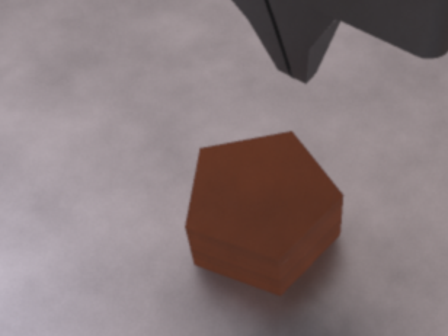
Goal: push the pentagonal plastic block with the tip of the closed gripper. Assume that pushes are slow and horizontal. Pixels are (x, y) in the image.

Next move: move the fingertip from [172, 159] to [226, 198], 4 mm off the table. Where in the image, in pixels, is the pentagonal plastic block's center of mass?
[261, 210]

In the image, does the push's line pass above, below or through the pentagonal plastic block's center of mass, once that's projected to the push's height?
Through it

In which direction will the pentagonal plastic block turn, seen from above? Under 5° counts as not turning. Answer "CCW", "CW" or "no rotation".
no rotation
